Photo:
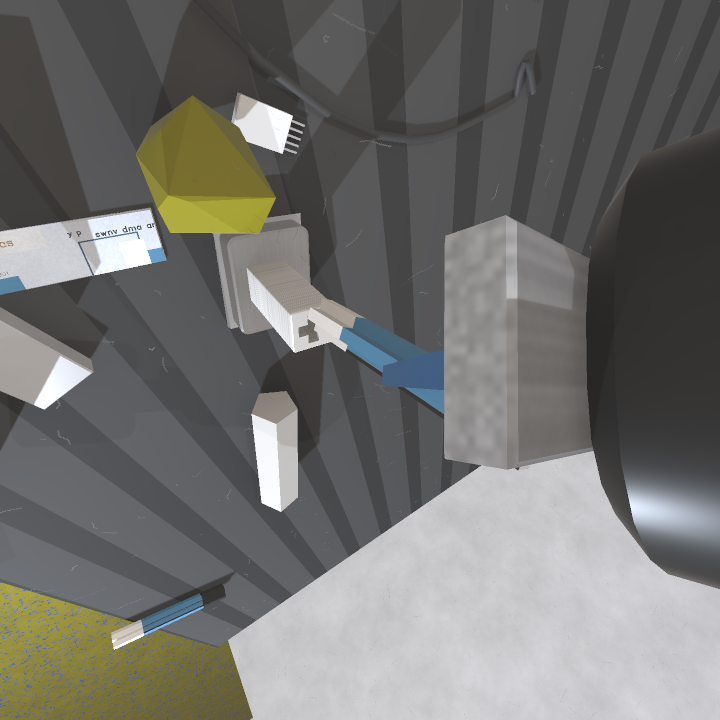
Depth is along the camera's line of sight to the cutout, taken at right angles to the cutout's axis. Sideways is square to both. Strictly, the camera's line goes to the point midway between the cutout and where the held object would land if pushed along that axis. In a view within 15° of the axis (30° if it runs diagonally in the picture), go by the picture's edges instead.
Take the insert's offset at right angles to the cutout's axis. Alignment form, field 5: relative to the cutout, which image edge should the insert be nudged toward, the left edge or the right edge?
Left edge
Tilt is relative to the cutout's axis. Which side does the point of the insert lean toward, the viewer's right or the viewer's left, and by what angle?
The viewer's left, 7°
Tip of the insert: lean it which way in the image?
Right
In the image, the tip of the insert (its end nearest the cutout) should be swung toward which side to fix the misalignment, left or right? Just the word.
right
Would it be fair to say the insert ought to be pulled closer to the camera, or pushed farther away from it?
pushed
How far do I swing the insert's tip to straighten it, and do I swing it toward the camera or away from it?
5°, toward the camera
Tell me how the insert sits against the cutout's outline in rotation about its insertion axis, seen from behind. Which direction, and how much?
Clockwise, 23 degrees
